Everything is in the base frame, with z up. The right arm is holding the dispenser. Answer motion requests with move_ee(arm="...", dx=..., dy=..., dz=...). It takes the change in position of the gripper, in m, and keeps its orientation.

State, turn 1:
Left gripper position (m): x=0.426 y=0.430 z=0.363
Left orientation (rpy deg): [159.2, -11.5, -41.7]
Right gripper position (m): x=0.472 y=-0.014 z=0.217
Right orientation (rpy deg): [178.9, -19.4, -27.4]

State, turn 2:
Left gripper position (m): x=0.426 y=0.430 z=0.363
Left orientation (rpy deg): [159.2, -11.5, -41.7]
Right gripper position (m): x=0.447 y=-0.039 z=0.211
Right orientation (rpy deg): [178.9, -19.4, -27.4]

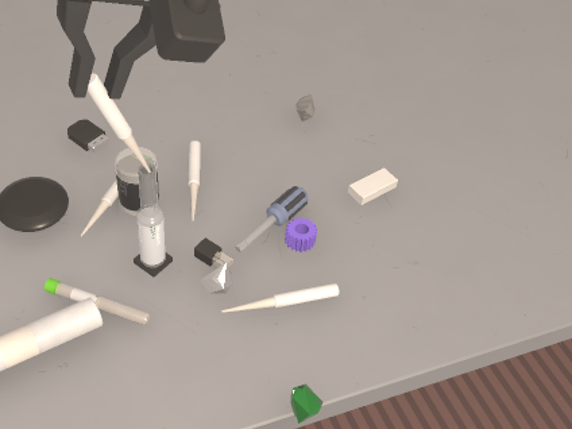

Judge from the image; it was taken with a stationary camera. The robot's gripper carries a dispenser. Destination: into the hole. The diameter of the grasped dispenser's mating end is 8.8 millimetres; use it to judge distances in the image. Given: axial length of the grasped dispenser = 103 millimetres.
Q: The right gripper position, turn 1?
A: x=0.472 y=-0.014 z=0.217
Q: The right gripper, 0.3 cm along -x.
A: move_ee(arm="right", dx=-0.003, dy=0.000, dz=0.000)
